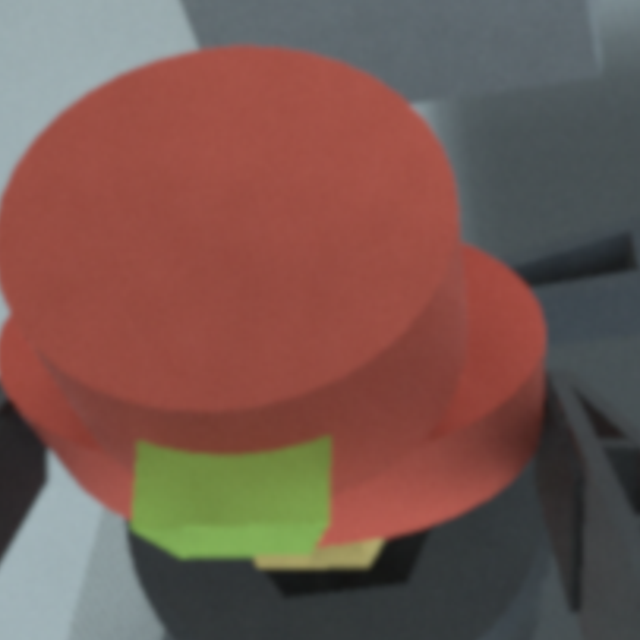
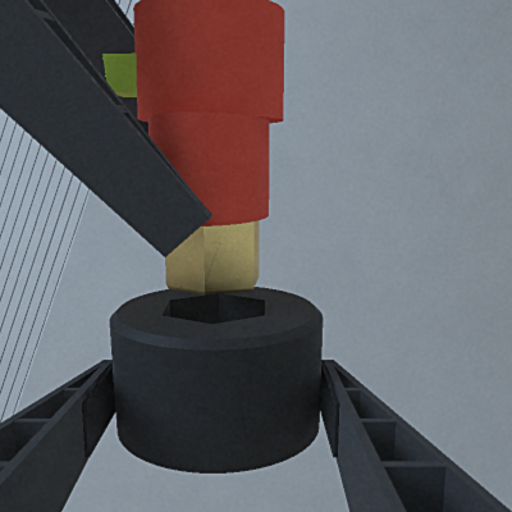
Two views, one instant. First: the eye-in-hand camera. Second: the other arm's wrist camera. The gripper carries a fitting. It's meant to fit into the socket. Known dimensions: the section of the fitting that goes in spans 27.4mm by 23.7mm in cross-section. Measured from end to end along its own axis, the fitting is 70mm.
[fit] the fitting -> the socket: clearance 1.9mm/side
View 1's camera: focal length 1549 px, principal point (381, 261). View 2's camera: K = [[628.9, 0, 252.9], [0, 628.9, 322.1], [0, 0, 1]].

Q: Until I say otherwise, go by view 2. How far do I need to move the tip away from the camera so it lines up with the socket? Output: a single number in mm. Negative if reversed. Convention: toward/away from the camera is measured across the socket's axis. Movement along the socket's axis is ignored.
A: -2.1
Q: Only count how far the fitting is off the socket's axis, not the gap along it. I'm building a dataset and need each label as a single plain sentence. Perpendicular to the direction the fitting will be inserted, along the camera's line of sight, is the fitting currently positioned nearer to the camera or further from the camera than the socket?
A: It is positioned further from the camera.
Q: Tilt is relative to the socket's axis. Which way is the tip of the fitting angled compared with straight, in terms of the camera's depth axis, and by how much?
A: Toward the camera, 3°
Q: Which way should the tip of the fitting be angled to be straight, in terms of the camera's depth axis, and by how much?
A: Away from the camera, 3°
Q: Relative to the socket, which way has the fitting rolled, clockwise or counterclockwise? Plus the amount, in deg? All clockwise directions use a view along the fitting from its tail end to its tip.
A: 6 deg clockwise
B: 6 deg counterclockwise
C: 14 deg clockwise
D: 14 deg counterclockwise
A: A
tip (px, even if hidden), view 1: (317, 480)
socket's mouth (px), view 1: (335, 490)
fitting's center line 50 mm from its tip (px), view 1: (256, 312)
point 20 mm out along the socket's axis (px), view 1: (325, 434)
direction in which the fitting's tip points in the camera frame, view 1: [0.08, 0.46, 0.88]
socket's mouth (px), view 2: (215, 307)
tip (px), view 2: (213, 285)
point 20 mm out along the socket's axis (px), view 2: (214, 235)
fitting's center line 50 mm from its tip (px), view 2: (211, 95)
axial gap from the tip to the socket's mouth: 5.7 mm
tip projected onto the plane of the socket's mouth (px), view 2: (214, 305)
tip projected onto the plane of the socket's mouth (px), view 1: (320, 495)
